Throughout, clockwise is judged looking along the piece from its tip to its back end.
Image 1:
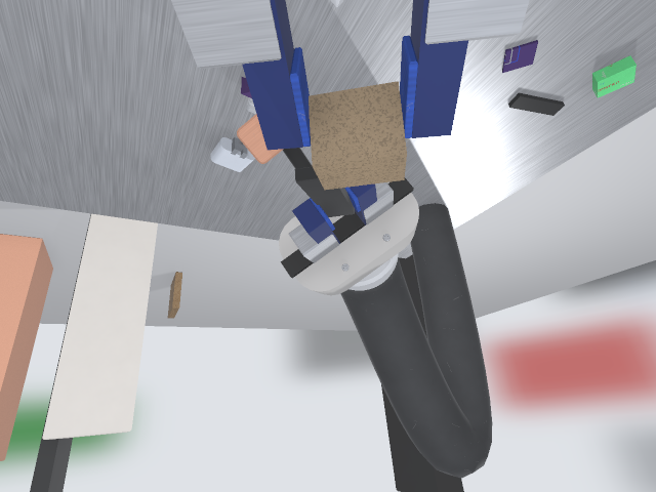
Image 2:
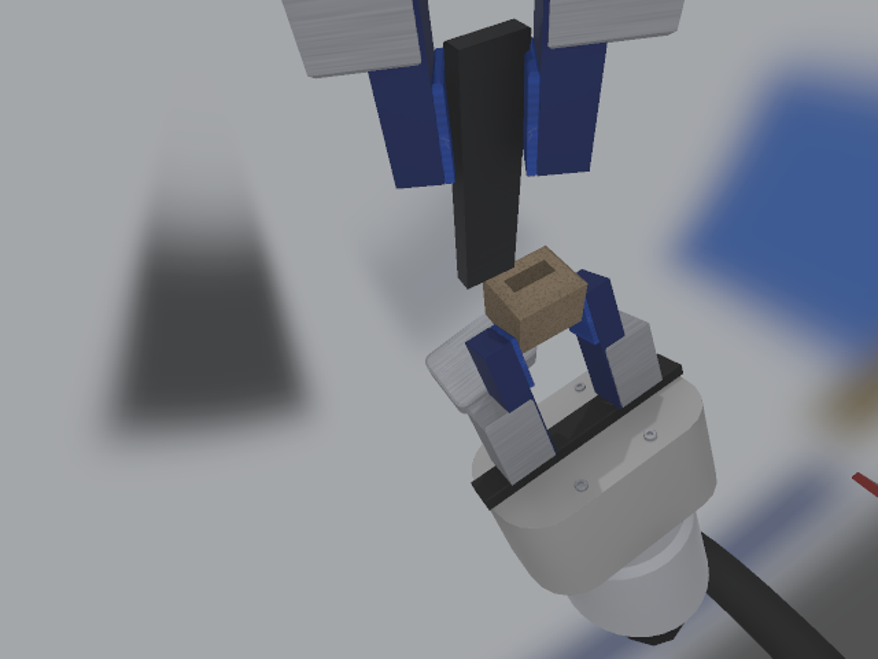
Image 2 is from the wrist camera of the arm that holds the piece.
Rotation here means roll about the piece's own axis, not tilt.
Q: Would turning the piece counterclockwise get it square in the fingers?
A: yes
